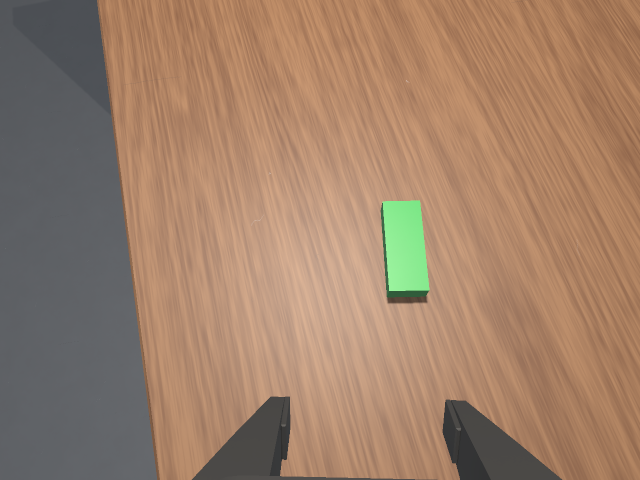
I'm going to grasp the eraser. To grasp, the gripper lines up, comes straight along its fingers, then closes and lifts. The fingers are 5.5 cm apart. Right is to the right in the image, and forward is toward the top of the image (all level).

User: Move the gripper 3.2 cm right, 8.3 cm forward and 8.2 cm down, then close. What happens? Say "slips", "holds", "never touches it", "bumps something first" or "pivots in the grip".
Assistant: holds

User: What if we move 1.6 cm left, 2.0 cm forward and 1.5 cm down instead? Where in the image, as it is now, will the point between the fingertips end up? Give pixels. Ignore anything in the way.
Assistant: (323, 364)

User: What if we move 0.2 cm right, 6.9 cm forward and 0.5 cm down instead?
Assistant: (365, 242)

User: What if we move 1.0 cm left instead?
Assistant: (338, 414)

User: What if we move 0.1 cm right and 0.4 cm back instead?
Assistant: (368, 425)

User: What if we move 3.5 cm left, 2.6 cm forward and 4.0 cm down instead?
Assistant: (281, 360)

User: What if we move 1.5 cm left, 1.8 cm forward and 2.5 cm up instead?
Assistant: (326, 349)

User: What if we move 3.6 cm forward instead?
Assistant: (363, 316)
